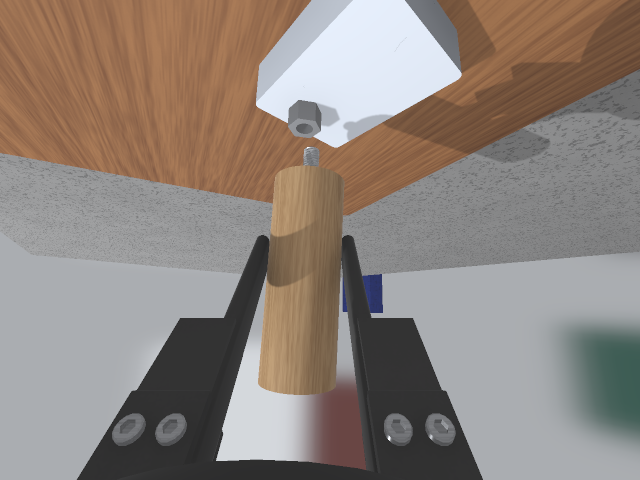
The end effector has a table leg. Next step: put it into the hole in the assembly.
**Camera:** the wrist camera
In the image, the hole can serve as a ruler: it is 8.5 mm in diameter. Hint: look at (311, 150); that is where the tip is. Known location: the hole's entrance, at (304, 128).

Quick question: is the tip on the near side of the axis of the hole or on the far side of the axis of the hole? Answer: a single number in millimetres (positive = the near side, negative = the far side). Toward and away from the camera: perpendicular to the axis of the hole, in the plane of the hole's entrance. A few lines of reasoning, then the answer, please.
Tip at (311, 150), hole at (304, 128)
Gap along the axis ≈ 10.4 mm
Pushed straight in, it lands at (312, 132)
Its miss has a component of 2.8 px to the far side
Scale that way ≈ 1.2 px/mm
Offset = 2.8 / 1.2 = 2.3 mm
Answer: -2.3

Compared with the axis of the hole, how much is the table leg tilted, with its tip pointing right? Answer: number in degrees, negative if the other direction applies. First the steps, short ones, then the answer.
Tip at (311, 150)
50 mm back along its center line: (305, 248)
If it were straight, that would be at (308, 248)
The difference has a component of 2.7 px left
At about 2.18 px/mm, that's 2.7 / 2.18 = 1.2 mm
Its rear end leans asin(1.2 / 50) = 1° that way, so its tip points right
Answer: 1

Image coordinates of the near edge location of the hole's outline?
(304, 123)

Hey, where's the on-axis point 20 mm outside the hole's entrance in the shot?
(303, 165)

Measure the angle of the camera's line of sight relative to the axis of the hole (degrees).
55°

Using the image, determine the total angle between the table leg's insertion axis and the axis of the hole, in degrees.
1°
